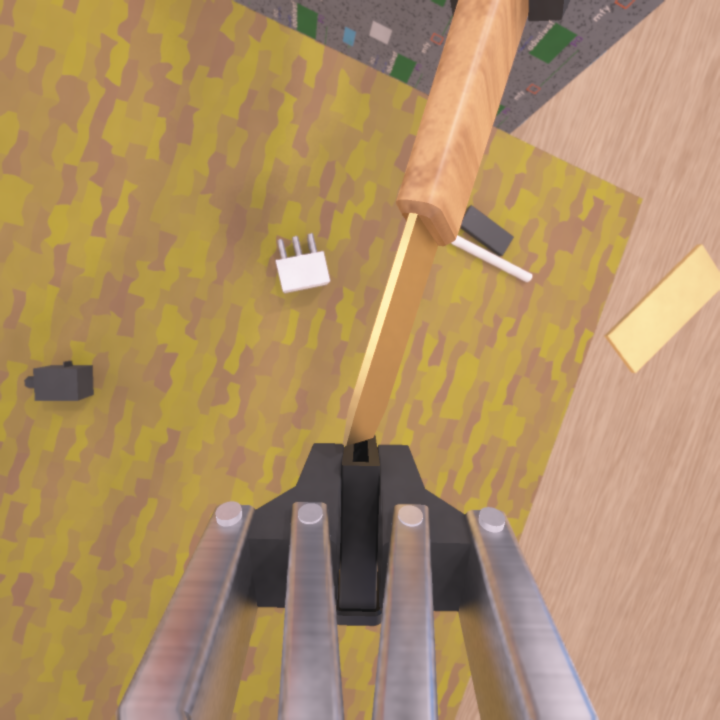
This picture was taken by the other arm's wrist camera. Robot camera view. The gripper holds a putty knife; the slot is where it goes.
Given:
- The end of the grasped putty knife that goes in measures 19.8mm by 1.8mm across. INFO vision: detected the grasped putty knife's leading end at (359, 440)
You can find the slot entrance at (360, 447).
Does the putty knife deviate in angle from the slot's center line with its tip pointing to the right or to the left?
left

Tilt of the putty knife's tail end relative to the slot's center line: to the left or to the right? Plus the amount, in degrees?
right, 16°

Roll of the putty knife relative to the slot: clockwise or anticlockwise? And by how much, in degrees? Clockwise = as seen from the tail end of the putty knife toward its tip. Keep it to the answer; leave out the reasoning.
clockwise, 25°

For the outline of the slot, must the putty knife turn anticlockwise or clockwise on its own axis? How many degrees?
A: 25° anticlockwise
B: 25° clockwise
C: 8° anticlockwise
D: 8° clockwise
A

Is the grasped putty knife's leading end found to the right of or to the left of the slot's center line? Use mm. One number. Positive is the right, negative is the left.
-0.5

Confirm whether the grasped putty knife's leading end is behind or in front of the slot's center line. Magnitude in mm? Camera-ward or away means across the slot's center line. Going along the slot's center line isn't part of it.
in front, 2.6 mm

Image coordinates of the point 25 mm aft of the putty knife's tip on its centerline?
(389, 343)

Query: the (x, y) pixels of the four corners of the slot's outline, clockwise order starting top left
(354, 436), (367, 436), (369, 462), (352, 461)

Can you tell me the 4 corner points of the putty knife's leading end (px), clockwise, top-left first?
(342, 444), (370, 436), (373, 437), (346, 446)

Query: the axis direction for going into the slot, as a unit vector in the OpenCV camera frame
[-0.02, 1.00, 0.07]

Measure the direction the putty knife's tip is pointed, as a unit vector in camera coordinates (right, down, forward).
[-0.30, 0.95, 0.06]

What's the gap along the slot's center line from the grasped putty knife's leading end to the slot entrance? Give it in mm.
2.5 mm

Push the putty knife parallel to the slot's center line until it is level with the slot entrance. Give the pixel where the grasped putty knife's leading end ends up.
(358, 450)

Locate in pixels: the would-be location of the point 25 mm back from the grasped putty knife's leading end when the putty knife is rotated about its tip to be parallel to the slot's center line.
(361, 338)
